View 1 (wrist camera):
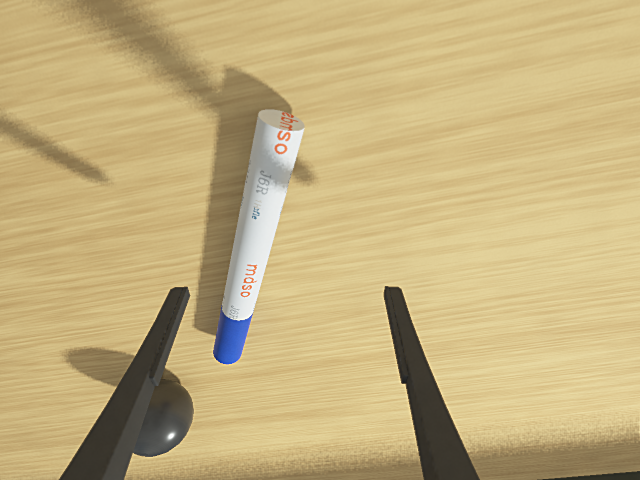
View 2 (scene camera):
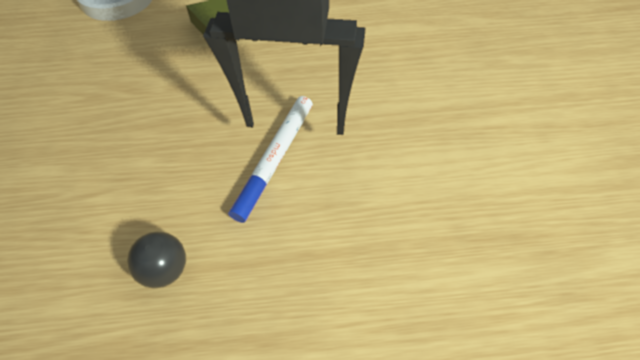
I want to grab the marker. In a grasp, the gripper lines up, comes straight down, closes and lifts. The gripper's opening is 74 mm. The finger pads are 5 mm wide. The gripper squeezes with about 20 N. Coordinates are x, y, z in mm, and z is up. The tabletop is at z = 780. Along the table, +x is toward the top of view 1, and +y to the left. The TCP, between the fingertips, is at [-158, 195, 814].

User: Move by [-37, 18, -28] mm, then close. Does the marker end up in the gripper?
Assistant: Yes

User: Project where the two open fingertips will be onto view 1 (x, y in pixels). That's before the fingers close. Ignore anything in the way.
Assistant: [185, 300] and [331, 300]

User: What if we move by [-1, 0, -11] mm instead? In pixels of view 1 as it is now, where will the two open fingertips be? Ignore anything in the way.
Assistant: [198, 273] and [380, 272]
